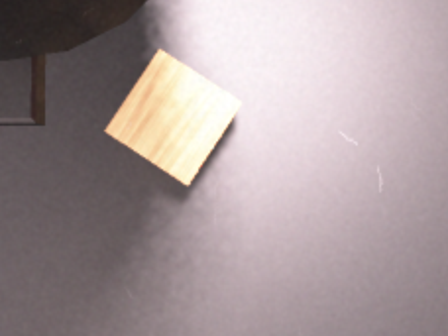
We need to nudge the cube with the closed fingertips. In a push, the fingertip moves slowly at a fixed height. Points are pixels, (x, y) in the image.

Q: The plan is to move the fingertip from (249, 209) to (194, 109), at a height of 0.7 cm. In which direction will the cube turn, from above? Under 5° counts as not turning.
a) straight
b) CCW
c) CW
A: b
